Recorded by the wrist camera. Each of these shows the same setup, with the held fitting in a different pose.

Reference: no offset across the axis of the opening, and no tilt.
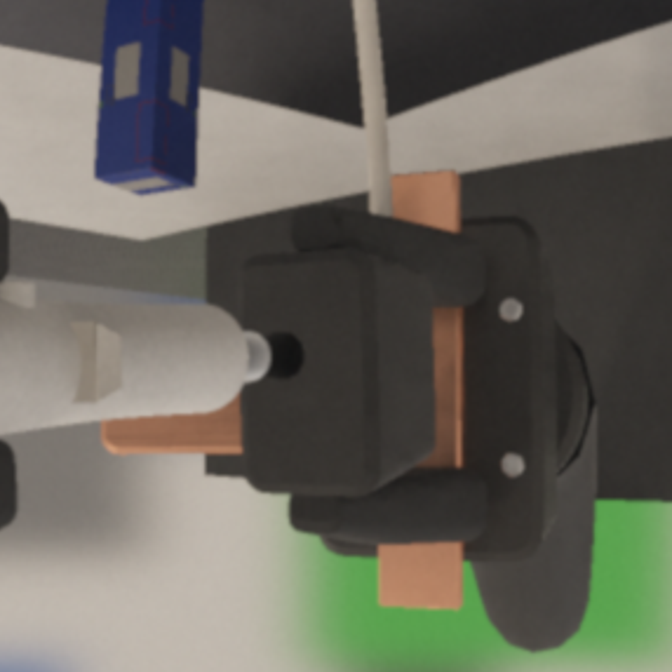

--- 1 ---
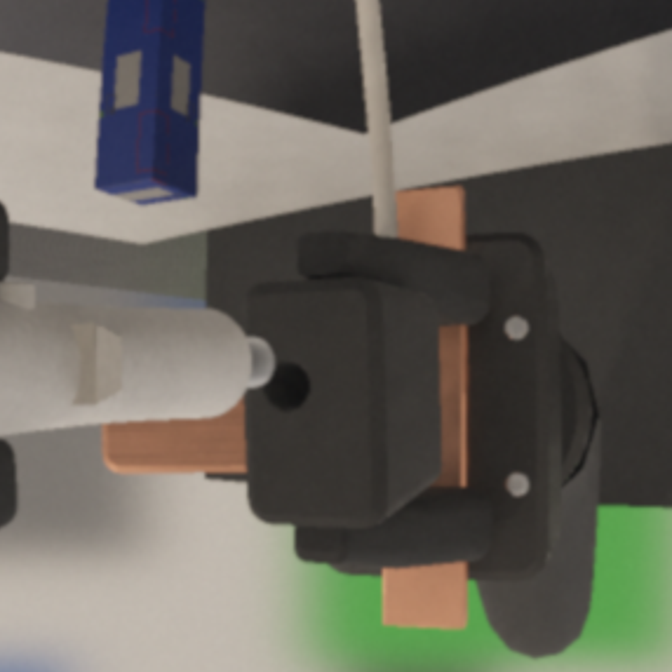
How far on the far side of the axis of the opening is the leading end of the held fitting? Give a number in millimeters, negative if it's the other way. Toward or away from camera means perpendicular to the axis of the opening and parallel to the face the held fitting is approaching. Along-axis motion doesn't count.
+0.5
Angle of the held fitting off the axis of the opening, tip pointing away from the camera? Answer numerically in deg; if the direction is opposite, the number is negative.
-1
